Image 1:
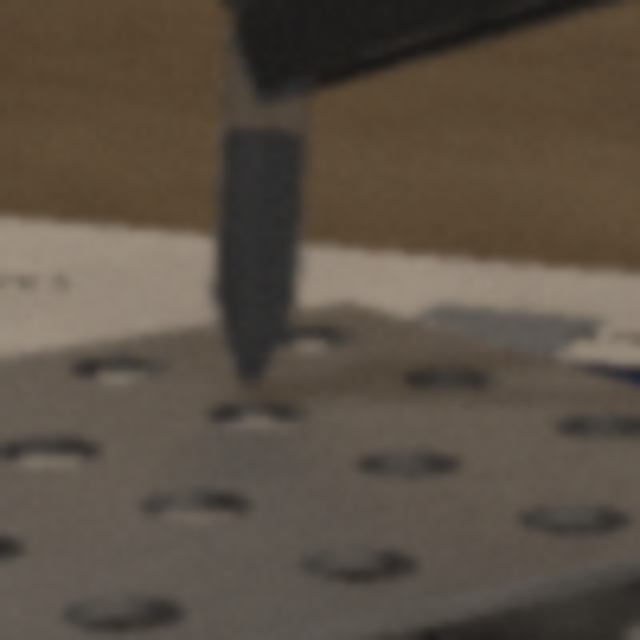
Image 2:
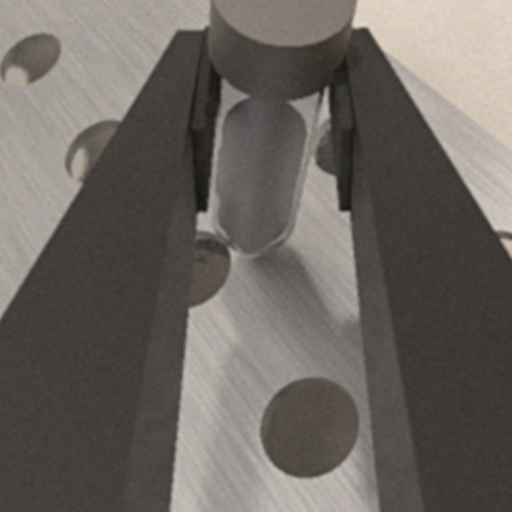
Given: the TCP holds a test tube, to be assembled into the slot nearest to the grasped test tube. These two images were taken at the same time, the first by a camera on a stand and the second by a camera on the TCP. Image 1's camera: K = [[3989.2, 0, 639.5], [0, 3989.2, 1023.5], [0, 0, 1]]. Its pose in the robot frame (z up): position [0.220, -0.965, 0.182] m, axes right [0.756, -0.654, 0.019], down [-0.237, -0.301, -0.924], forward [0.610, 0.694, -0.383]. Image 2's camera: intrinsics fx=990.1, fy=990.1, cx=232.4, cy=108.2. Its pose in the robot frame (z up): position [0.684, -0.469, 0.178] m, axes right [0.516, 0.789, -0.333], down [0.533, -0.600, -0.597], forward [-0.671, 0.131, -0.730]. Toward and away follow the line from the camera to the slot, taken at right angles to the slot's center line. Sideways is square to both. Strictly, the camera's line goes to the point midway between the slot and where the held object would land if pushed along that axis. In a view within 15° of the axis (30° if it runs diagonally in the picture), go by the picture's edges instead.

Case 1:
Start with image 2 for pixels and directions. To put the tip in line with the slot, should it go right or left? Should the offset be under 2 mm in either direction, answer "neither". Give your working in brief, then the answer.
Tip at (248, 248), slot at (189, 268)
Gap along the axis ≈ 1.7 mm
Pushed straight in, it lands at (251, 253)
Its miss has a component of 59.3 px right
Scale that way ≈ 5.57 px/mm
Offset = 59.3 / 5.57 = 10.6 mm
Final answer: Left
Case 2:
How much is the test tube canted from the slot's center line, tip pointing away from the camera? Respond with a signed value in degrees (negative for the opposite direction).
17
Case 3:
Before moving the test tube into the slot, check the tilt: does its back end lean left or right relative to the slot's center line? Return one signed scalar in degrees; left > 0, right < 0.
-16
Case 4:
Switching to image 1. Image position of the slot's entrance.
(258, 414)
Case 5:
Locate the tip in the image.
(248, 385)
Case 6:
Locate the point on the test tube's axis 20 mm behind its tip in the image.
(257, 258)
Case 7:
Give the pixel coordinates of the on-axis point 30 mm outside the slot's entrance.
(254, 220)
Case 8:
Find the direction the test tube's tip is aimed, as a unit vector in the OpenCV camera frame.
[-0.07, 1.00, 0.00]
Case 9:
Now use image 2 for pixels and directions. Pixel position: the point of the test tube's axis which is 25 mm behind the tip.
(257, 179)
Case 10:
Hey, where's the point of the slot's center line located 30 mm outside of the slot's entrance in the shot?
(121, 179)
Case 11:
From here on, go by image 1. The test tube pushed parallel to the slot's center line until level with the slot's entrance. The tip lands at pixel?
(249, 396)
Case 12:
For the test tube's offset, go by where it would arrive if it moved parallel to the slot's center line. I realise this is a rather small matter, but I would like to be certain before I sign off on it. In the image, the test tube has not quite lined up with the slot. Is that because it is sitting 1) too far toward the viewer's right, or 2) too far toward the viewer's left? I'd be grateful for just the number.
2
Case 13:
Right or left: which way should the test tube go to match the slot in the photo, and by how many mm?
Right, 1.4 mm
